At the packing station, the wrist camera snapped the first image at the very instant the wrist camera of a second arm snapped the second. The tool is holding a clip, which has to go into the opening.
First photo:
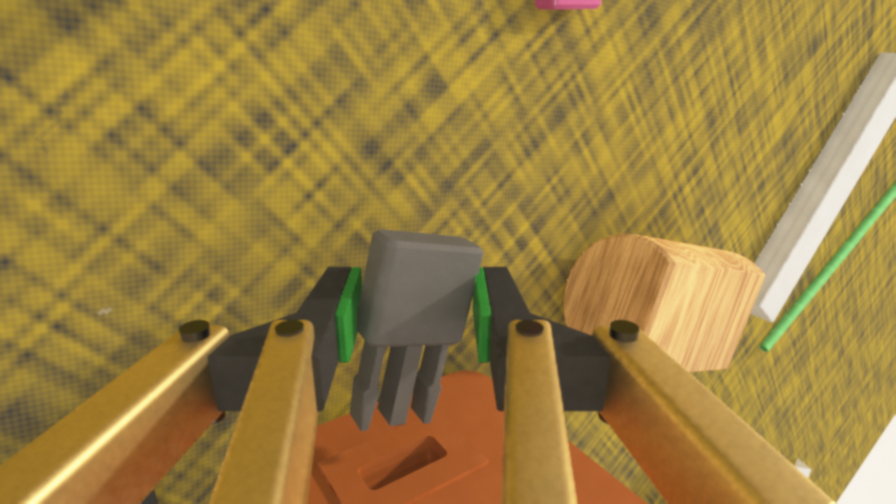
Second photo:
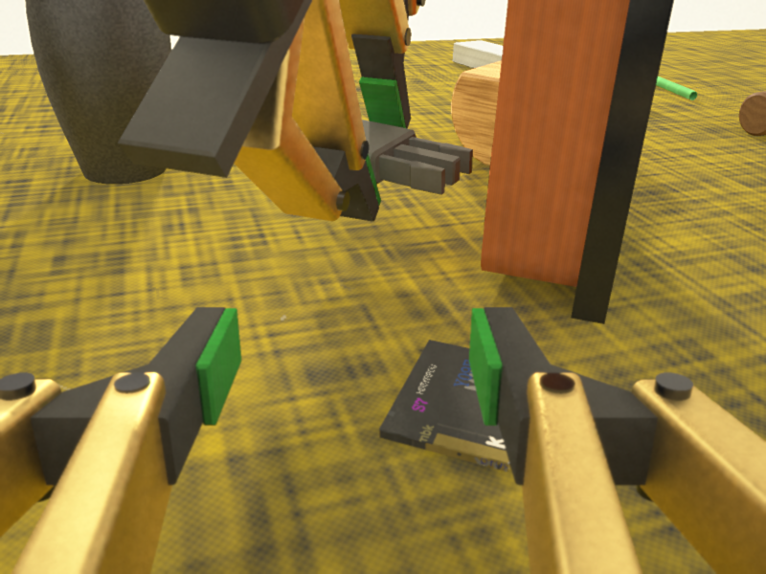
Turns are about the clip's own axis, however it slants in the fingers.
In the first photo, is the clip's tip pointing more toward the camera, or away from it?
Away

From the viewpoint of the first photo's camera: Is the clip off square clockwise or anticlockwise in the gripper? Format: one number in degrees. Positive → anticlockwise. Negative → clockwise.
+29

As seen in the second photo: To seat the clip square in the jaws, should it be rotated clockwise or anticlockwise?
Anticlockwise

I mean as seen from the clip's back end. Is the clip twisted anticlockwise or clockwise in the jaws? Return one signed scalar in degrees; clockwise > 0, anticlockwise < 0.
-29
